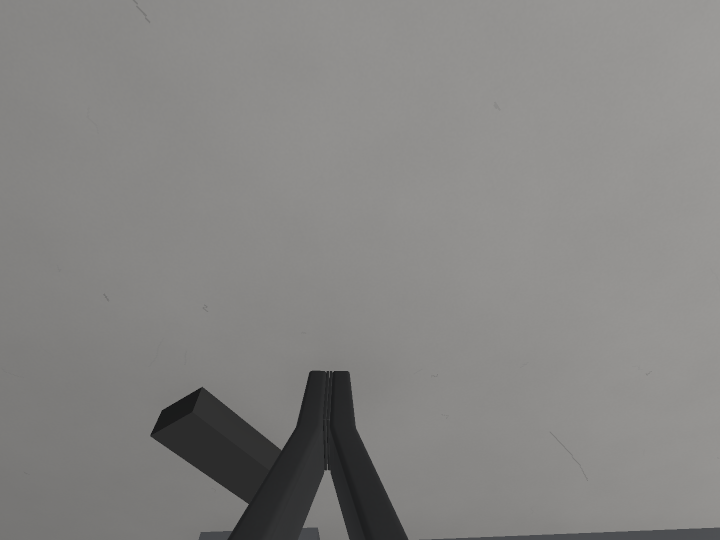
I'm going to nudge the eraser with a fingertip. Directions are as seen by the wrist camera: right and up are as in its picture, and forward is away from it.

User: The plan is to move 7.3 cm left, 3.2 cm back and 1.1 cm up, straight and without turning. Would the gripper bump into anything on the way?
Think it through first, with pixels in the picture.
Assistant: Path of the gripper's tip: (330, 396) to (49, 389)
Height above the table: 0.6 cm to 2.7 cm
Nothing is in the way.
Answer: No
